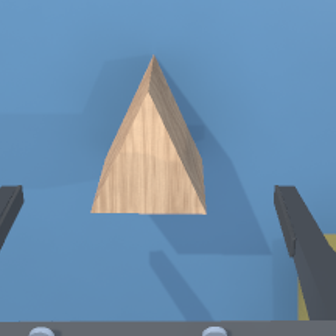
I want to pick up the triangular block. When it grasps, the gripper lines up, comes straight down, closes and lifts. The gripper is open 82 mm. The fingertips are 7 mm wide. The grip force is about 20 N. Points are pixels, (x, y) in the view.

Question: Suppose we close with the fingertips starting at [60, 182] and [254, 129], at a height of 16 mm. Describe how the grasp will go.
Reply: It's held firmly, and lifts cleanly.
